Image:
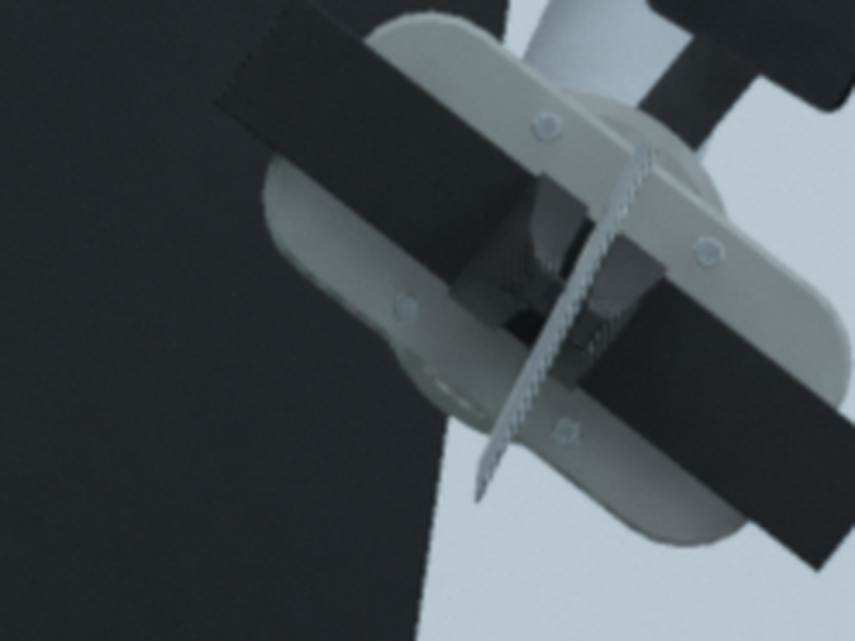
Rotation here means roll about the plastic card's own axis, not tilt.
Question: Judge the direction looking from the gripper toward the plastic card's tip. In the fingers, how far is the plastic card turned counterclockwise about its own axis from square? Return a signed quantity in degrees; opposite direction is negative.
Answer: -11
